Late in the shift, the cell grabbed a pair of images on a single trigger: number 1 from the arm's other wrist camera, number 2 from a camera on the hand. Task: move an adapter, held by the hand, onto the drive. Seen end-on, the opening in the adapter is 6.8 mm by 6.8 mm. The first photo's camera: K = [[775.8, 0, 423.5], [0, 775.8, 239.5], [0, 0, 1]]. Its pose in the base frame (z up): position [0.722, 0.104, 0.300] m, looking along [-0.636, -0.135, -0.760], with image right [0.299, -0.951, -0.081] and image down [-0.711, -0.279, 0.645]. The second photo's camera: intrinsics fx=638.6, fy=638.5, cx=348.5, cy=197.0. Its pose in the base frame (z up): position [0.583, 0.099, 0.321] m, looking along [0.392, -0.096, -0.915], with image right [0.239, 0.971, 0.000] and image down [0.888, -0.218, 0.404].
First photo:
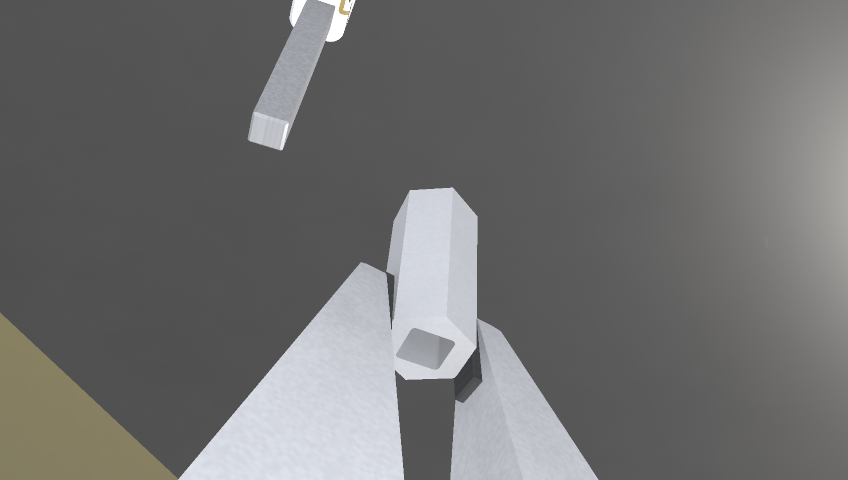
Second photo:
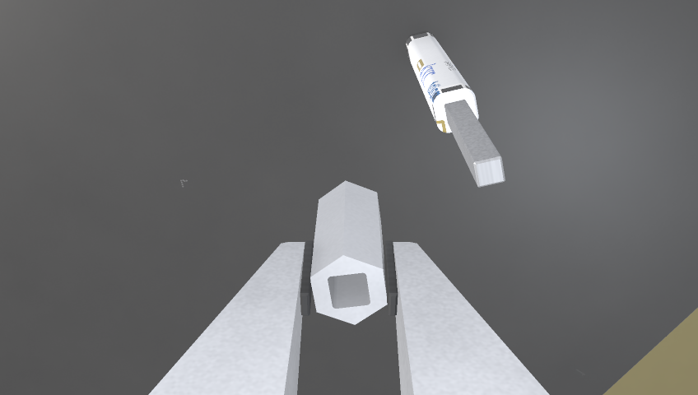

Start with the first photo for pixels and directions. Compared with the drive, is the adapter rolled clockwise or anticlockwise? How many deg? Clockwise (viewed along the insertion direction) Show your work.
Across its leading end, its midline runs from [401, 204] to [468, 230]
Matched to the drive, that would run from [400, 207] to [469, 227]
So it's rolled about 6° clockwise
Answer: 6° clockwise
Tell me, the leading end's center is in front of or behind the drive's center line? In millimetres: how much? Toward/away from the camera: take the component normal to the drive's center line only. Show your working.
The first photo: leading end at [435, 217], drive at [267, 132]
The second photo: leading end at [350, 210], drive at [489, 172]
Let g be the gap along the axis, d the offset away from the first photo's camera, and s the offset to the right in the first photo
s ≈ 31.8 mm
In the first photo it looks 1.6 mm out along the axis: 0.59 g + 0.79 d - 0.16 s = 1.6
In the second photo it looks -7.0 mm out along the axis: 0.42 g - 0.88 d - 0.23 s = -7.0
Solving: g = 7.2 mm, d = 3.1 mm
Answer: 3.1 mm behind
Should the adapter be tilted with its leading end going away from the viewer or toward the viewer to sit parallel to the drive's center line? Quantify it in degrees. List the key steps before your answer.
Leading end at [435, 217]
30 mm back along its center line: [425, 344]
If it were straight, that would be at [420, 347]
The difference has a component of 4.3 px toward the viewer
At about 4.77 px/mm, that's 4.3 / 4.77 = 0.9 mm
Its rear end leans asin(0.9 / 30) = 2° that way, so its leading end points away from the viewer
Answer: 2° toward
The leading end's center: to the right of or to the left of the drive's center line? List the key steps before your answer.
Leading end at [435, 217], drive at [267, 132]
Gap along the axis ≈ 7.2 mm
Pushed straight on, it lands at [438, 192]
Its miss has a component of 180.4 px to the right
Scale that way ≈ 5.68 px/mm
Offset = 180.4 / 5.68 = 31.8 mm
Answer: Right
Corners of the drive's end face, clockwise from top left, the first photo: [254, 115], [285, 125], [279, 149], [249, 140]
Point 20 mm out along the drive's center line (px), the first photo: [236, 202]
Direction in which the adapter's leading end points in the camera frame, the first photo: [0.06, -0.63, 0.78]
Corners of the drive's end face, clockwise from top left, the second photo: [476, 164], [500, 159], [503, 180], [479, 186]
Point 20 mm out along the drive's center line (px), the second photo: [510, 210]
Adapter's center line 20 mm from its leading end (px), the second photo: [349, 258]
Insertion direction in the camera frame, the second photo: [0.00, -0.40, 0.91]
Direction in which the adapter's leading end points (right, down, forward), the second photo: [0.01, -0.43, 0.90]
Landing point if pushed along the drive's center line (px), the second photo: [350, 196]
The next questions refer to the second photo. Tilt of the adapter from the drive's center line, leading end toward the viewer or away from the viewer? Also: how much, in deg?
2° toward
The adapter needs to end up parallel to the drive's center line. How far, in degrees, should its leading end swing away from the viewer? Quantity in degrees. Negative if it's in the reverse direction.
2
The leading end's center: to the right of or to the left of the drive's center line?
Left
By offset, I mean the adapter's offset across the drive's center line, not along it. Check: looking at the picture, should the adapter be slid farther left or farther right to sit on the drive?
Farther right
